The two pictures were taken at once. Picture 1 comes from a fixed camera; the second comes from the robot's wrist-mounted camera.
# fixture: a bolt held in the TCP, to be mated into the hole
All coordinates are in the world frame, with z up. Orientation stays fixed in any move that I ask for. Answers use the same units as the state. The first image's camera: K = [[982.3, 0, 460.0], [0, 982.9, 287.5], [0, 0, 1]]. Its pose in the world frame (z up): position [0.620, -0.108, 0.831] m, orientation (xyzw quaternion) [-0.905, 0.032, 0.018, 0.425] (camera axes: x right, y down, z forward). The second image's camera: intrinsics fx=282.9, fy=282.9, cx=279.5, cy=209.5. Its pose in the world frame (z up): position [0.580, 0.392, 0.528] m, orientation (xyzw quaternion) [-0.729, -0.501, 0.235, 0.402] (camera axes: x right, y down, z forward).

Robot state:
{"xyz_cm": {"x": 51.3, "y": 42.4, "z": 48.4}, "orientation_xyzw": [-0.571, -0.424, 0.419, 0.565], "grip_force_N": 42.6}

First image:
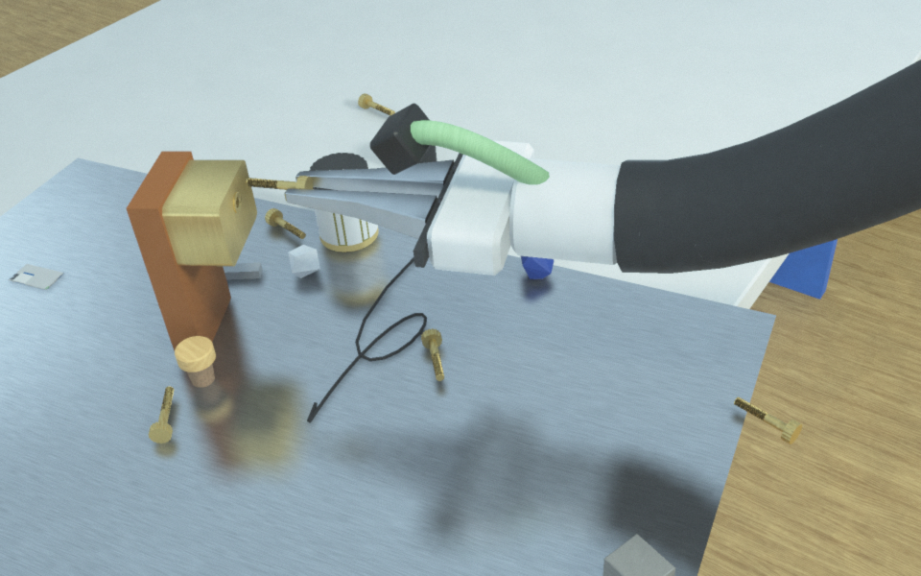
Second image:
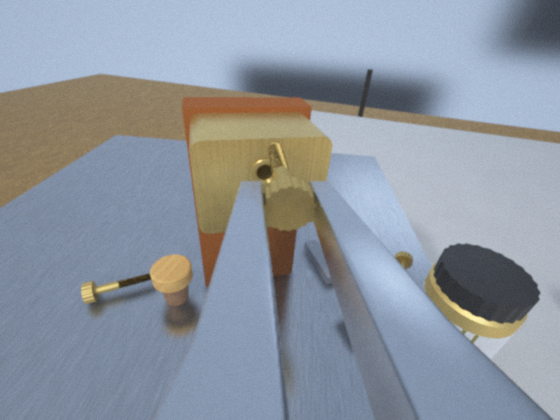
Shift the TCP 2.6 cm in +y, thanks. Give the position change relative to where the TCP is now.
{"x": 0.0, "y": 2.6, "z": 0.0}
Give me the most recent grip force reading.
42.6 N
